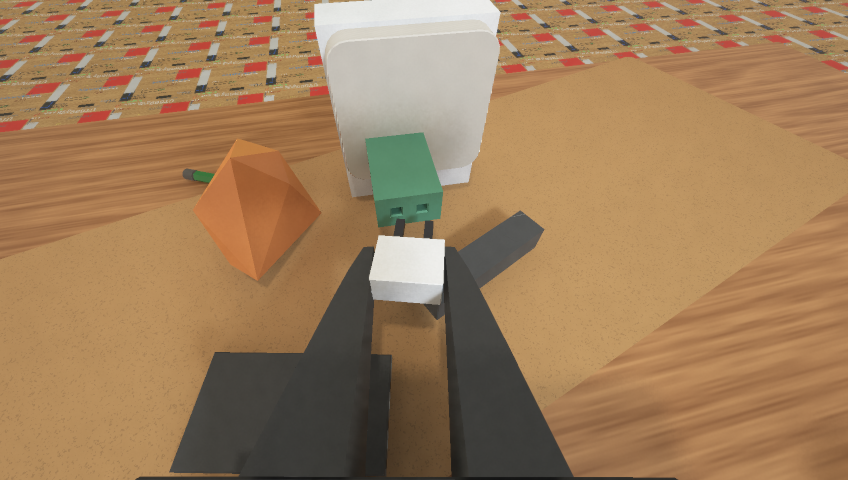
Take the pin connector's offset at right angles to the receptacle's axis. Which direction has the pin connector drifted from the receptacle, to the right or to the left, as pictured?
It has drifted to the right.
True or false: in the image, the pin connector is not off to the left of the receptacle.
True
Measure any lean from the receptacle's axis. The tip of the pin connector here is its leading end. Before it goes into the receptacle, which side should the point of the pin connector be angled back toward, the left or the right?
It should be angled back toward the left.
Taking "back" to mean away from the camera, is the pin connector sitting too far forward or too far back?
too far forward
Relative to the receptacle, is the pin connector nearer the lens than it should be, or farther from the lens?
Nearer
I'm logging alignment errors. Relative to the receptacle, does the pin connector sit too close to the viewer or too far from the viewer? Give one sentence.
It sits too close to the viewer.
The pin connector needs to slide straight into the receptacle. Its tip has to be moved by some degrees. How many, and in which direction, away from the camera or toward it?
8 degrees, toward the camera.
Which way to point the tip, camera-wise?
Toward the camera.
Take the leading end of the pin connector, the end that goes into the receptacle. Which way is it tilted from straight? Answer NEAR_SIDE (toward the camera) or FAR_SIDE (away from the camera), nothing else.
FAR_SIDE
